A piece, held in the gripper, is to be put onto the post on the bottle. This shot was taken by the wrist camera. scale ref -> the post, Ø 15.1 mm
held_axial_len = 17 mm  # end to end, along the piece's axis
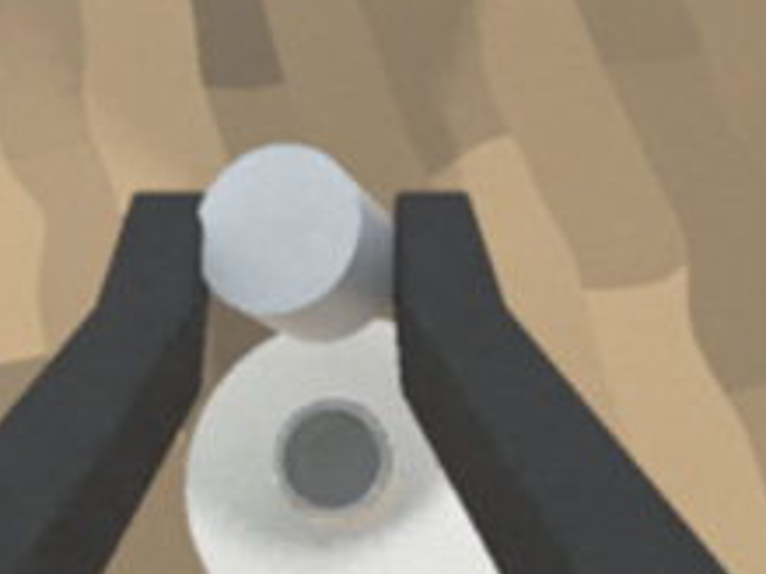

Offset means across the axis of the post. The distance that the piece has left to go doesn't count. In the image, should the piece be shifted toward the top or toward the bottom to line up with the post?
Toward the bottom

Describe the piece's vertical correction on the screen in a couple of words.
Move it down

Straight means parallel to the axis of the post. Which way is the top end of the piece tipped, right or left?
It's tipped left.

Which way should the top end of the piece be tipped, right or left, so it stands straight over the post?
It should be tipped right.

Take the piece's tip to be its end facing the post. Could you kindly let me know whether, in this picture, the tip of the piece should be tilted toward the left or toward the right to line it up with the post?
The tip should be tilted toward the left.
